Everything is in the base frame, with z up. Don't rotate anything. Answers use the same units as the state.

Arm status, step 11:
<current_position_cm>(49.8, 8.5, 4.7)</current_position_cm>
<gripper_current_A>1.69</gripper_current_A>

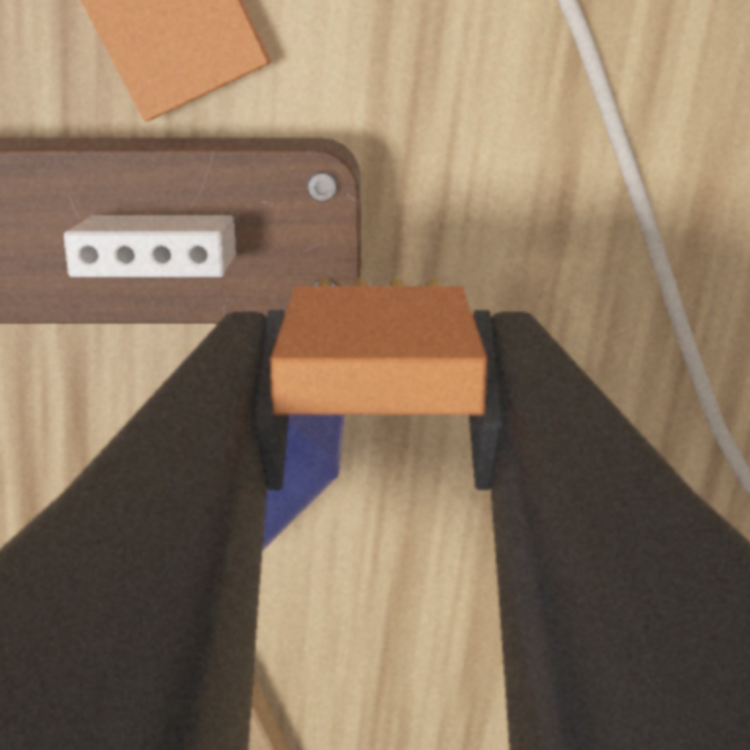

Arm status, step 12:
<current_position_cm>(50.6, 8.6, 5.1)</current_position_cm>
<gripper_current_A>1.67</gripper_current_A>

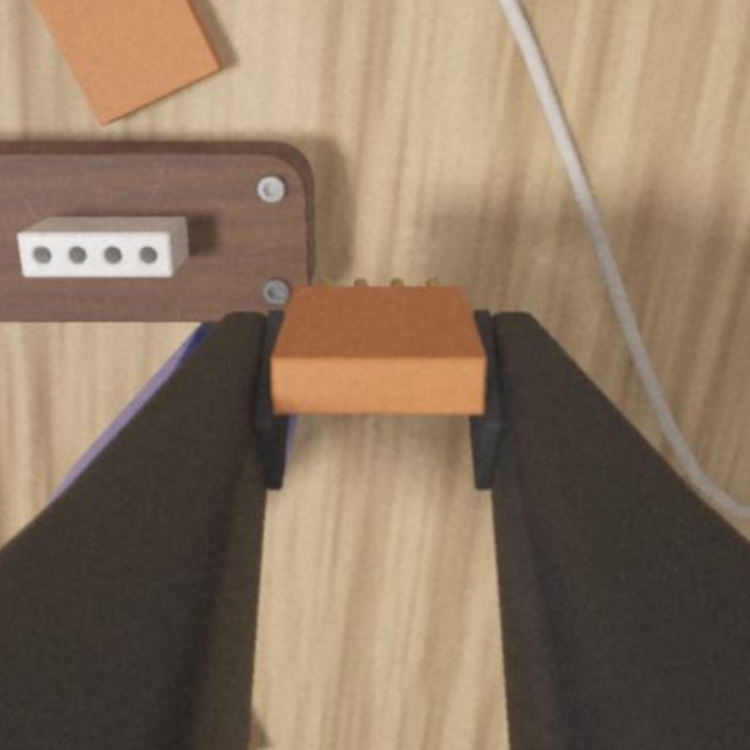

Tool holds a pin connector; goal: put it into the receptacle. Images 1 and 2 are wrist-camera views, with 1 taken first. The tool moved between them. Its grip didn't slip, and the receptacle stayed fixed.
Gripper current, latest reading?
1.67 A
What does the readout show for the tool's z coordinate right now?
5.1
